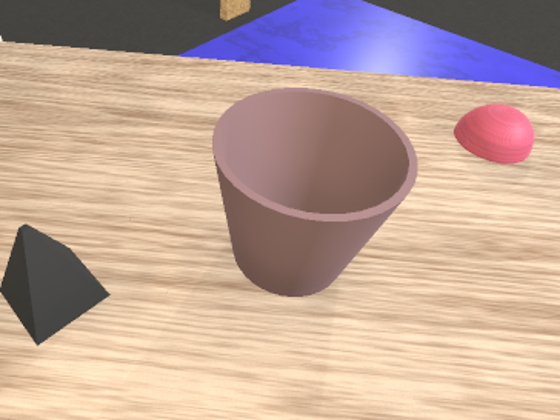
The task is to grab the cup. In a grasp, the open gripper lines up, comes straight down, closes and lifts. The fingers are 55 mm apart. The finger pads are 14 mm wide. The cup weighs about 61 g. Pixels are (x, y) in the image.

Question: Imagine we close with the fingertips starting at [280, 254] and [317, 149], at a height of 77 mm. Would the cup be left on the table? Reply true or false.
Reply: true
